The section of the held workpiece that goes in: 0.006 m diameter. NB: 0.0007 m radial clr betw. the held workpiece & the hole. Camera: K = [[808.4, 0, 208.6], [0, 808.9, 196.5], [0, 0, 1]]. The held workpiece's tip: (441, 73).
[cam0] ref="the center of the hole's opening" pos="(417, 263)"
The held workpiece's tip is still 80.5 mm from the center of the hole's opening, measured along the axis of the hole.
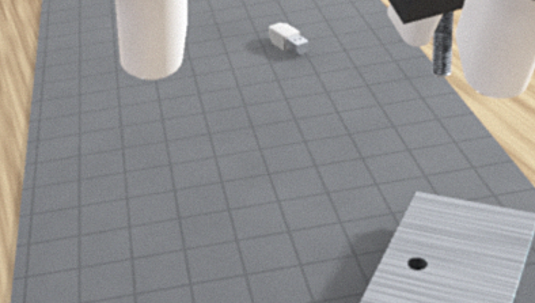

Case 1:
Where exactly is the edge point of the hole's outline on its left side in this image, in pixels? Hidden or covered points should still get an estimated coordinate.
(407, 263)

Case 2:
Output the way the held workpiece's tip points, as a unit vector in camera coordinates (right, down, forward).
[0.12, 0.84, 0.53]

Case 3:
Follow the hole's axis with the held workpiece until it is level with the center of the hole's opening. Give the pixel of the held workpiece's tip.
(430, 270)

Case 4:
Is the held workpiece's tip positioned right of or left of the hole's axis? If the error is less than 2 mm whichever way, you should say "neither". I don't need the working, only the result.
right

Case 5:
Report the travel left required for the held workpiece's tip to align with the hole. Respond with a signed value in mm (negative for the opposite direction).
+4.7

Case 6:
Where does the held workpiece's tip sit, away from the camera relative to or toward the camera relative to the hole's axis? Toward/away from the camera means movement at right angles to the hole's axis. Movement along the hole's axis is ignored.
toward

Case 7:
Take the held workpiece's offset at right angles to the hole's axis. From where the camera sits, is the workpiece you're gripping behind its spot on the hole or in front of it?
In front
